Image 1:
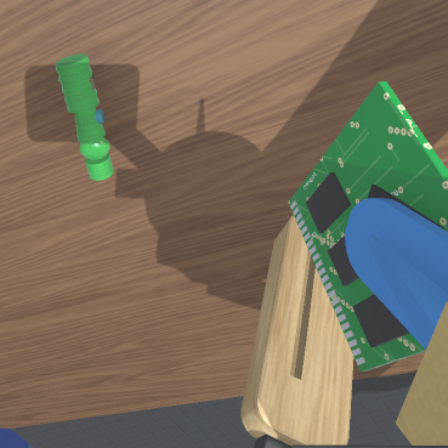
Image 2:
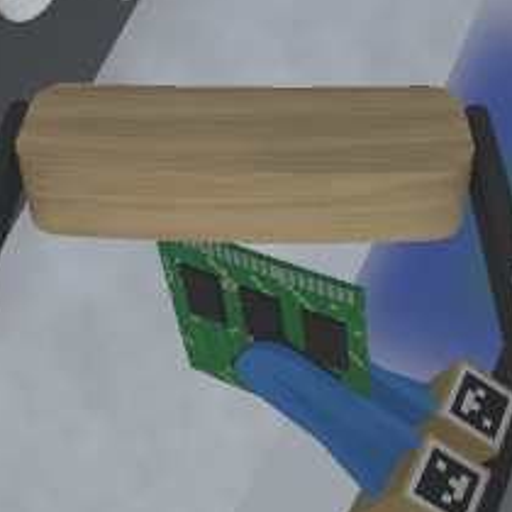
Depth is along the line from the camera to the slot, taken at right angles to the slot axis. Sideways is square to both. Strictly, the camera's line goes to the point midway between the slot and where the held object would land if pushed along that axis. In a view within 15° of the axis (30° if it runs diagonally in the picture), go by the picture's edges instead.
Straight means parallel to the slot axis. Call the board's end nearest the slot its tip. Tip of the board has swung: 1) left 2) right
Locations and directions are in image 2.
1
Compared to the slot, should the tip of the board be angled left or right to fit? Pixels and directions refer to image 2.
Right.
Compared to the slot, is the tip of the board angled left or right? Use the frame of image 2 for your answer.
Left.
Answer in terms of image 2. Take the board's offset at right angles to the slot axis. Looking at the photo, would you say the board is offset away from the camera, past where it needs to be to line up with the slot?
Yes
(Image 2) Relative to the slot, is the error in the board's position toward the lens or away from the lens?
Away from the lens
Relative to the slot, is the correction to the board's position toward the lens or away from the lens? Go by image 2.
Toward the lens
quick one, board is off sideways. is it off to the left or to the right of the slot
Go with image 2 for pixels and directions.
to the right
